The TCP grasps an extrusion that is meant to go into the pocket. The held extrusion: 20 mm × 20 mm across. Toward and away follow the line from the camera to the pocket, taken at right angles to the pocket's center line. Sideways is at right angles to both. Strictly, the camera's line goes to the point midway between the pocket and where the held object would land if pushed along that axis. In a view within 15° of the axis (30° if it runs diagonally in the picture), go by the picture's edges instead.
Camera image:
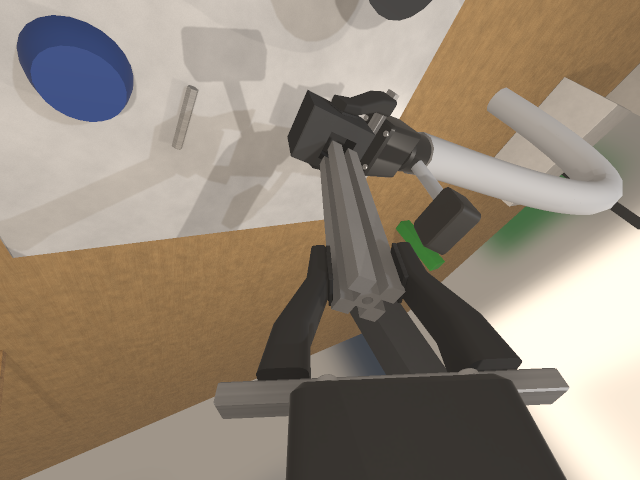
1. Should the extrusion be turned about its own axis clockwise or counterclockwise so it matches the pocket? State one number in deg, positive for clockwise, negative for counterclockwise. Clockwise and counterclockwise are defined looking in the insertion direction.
0

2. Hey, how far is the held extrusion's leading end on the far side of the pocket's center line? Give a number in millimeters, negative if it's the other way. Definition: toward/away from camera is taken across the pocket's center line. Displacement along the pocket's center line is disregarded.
2.6

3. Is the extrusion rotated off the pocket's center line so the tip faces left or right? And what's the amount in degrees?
right, 5°

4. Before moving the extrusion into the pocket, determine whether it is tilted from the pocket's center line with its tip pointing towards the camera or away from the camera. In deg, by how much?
away, 6°

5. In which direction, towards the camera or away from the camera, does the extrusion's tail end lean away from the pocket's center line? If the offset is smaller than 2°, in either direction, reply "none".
towards

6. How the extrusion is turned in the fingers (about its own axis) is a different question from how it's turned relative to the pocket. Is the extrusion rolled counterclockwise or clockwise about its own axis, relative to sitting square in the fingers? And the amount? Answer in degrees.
clockwise, 28°
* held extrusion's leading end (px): (338, 158)
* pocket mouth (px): (337, 150)
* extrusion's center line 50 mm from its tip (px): (345, 192)
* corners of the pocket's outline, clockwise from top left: (331, 131), (356, 143), (342, 167), (318, 157)
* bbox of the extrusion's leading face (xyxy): [319, 140, 356, 175]
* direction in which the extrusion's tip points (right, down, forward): [-0.03, -0.63, 0.78]
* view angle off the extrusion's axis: 23°
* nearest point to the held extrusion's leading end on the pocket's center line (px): (339, 154)
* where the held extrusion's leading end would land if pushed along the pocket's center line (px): (336, 154)
